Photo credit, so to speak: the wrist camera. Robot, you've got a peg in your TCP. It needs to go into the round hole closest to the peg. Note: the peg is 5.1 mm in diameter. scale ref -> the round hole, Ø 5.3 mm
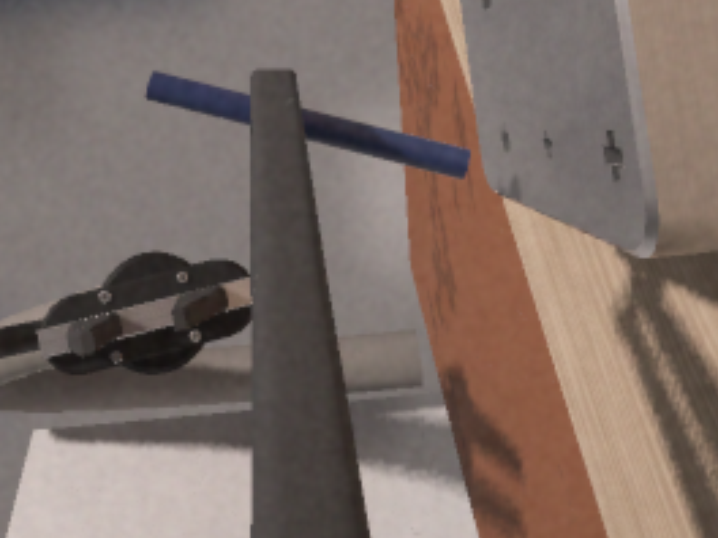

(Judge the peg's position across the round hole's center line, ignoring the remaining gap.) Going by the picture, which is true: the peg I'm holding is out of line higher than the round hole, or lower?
lower
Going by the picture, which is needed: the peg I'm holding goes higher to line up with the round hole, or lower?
higher
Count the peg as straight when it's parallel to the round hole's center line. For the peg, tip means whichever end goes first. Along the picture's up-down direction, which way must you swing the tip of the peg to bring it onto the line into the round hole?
Upward
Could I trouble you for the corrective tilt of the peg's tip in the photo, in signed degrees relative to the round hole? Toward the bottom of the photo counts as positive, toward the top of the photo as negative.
-21°
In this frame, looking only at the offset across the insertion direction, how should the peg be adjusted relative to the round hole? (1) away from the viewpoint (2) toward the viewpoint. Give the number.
1
